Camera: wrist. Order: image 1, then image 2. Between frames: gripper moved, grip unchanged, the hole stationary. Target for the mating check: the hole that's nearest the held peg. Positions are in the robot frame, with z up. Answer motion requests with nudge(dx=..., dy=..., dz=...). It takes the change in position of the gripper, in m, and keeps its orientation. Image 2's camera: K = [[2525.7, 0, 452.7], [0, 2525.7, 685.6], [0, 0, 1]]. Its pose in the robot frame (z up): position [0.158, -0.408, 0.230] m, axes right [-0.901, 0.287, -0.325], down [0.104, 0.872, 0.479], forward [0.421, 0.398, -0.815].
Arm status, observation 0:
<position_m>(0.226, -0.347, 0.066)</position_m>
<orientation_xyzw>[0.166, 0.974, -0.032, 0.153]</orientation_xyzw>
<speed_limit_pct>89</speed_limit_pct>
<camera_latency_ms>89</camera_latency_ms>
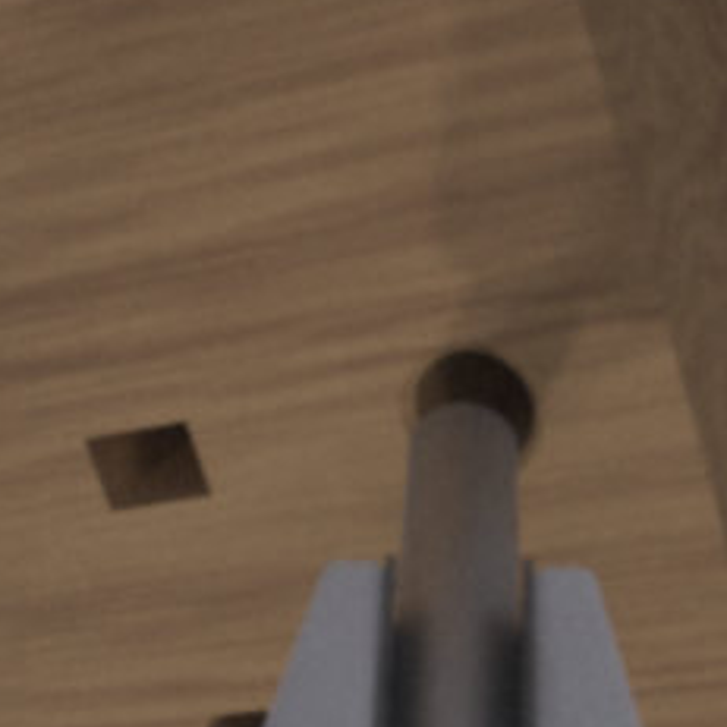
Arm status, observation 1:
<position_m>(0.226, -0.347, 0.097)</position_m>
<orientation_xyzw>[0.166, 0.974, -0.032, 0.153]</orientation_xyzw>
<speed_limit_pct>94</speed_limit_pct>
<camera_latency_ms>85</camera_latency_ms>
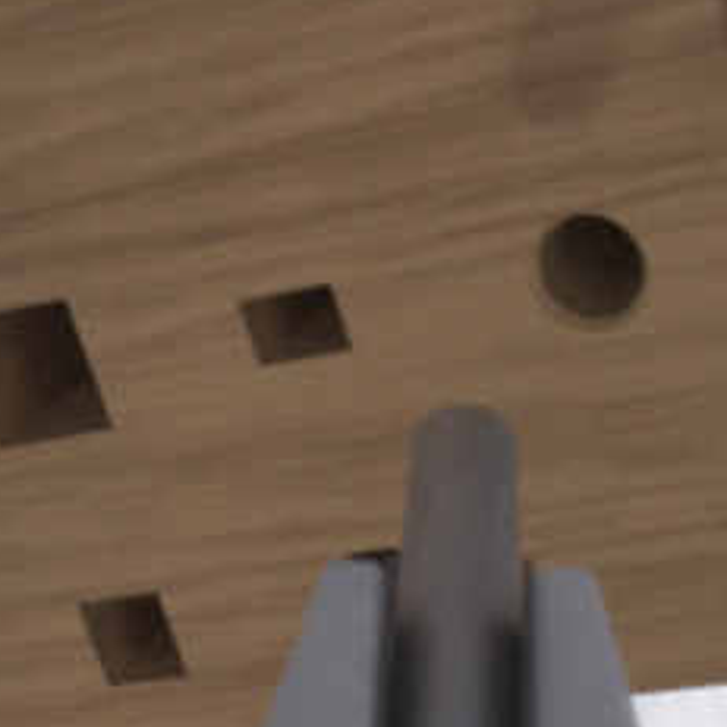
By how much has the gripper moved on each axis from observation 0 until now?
(0.000, 0.000, 0.031)

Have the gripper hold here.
nudge(dx=0.000, dy=0.000, dz=0.000)
